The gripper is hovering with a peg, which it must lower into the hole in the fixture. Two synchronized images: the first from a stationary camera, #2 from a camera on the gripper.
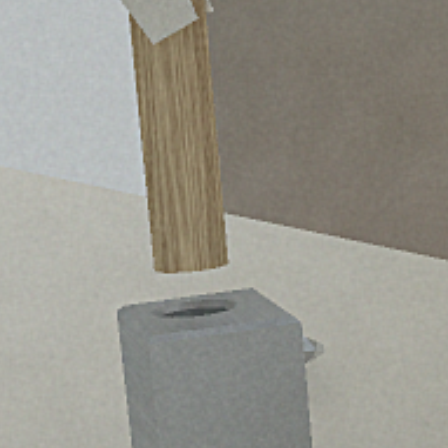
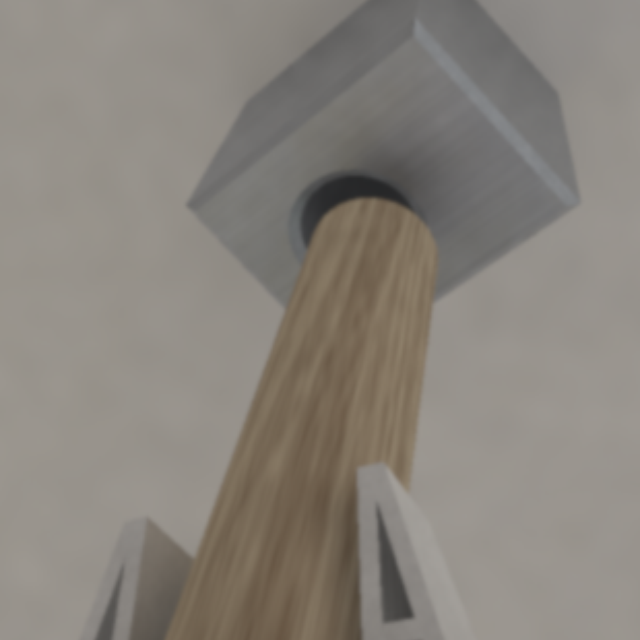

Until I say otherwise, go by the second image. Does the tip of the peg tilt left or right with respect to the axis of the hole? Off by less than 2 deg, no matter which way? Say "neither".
neither

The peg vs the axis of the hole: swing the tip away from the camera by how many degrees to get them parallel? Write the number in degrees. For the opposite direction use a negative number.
+1

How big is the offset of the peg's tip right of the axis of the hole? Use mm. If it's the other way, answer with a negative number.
+3.0

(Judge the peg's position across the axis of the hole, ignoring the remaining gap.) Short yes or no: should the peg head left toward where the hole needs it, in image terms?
Yes

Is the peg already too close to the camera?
Yes

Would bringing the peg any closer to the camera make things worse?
Yes
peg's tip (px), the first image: [191, 266]
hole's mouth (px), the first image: [194, 308]
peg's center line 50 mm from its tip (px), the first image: [171, 56]
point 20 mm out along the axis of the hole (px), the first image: [186, 227]
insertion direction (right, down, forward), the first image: [0.11, 0.95, 0.30]
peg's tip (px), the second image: [373, 255]
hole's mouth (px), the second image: [357, 234]
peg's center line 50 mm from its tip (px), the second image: [313, 500]
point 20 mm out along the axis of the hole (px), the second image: [342, 302]
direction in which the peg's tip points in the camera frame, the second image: [0.23, -0.34, 0.91]
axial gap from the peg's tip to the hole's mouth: 11.0 mm
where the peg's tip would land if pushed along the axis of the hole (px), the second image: [380, 221]
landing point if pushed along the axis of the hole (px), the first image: [195, 311]
